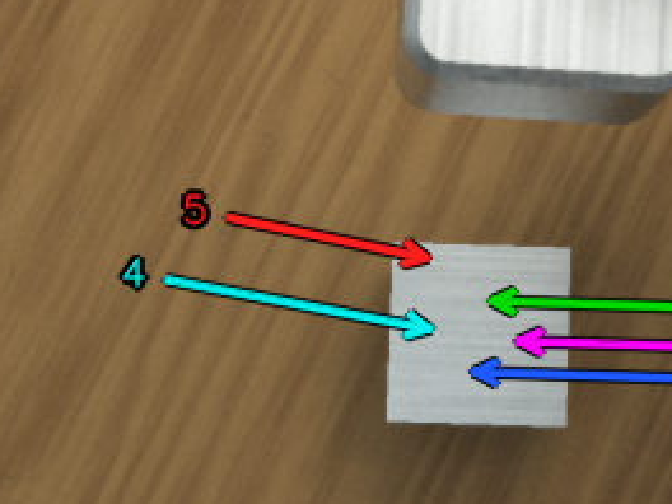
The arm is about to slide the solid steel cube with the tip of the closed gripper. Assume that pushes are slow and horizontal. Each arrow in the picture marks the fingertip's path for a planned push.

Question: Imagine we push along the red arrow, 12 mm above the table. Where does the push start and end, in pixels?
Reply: From (228, 217) to (425, 257)

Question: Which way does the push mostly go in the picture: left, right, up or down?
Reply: right

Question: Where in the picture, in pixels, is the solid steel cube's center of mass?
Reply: (478, 339)

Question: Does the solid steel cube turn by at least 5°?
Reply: Yes.
